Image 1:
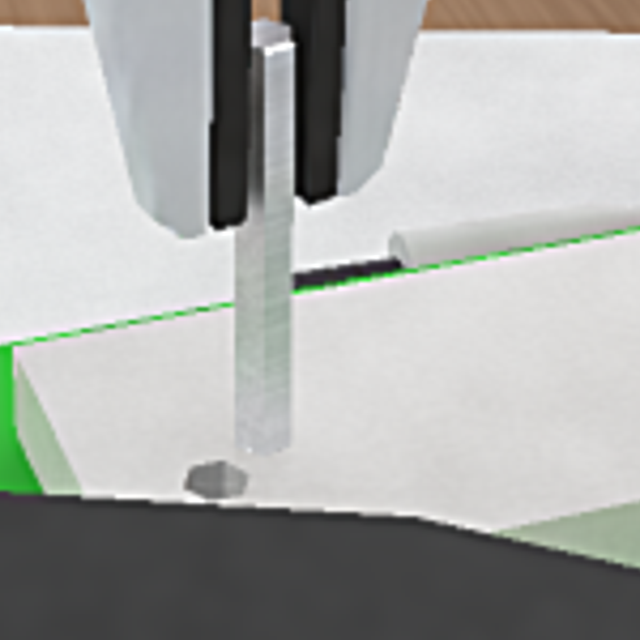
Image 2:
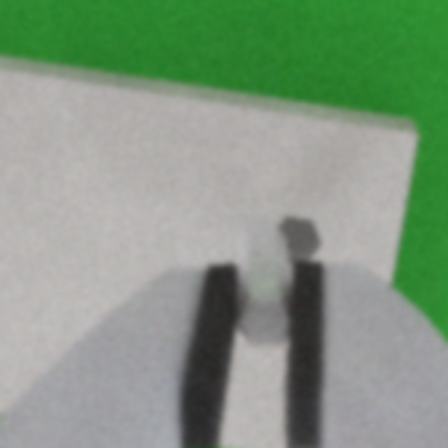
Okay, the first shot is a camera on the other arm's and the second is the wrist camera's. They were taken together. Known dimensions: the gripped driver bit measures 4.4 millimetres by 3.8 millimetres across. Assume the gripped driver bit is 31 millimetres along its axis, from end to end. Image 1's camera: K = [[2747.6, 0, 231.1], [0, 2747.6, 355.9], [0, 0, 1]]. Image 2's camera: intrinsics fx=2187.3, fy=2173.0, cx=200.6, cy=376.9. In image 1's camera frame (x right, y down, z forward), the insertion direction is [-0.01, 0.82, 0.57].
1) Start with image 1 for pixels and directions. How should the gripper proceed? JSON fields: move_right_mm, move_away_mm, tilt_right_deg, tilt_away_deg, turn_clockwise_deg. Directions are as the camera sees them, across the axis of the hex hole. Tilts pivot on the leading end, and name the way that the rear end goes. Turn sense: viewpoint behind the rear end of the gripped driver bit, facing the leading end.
{"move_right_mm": -3.1, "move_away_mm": -0.8, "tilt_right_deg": 1, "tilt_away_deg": 1, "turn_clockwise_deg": 11}
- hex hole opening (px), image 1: x=216, y=481
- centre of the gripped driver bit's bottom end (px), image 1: x=263, y=439
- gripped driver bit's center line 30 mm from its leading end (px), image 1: x=263, y=50
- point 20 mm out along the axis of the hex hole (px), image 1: x=217, y=231
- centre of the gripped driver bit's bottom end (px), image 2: x=260, y=238
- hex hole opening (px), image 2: x=295, y=240
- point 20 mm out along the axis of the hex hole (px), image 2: x=297, y=293
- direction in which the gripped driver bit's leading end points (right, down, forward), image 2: [0.01, -0.26, 0.97]
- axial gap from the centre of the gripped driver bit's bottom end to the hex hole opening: 3.0 mm
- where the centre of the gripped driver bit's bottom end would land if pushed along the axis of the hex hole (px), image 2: x=260, y=231
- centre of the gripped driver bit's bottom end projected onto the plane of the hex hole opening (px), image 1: x=262, y=474

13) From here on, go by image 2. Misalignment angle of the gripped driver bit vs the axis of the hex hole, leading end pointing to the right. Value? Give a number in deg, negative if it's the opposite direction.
-1
